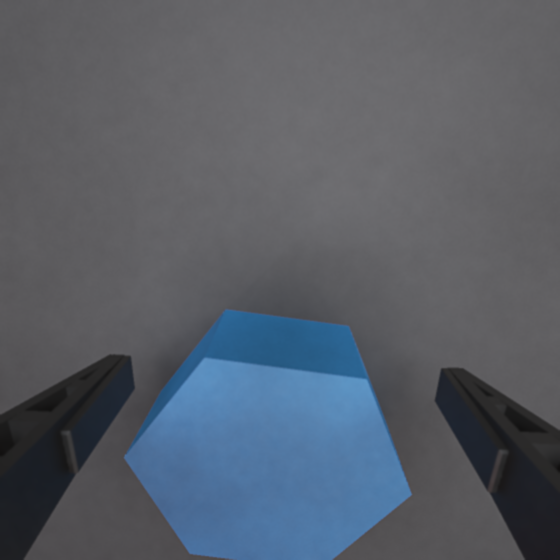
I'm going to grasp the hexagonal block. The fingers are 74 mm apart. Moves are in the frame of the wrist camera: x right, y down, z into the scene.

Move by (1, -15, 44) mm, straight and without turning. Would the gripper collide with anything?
Yes

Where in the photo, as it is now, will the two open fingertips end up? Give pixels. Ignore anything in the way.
(186, 300) and (388, 307)

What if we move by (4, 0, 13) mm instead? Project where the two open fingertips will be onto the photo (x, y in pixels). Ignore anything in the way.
(167, 360) and (432, 370)
